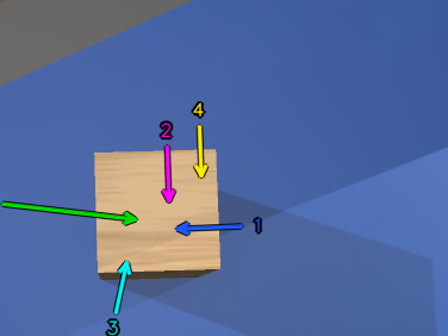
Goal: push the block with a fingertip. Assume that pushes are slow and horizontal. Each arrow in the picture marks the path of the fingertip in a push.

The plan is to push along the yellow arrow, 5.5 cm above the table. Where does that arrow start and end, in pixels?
From (199, 126) to (201, 175)

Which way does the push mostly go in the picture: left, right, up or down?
down

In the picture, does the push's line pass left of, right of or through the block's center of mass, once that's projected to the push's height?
Right of it

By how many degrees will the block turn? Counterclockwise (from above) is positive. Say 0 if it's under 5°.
-15
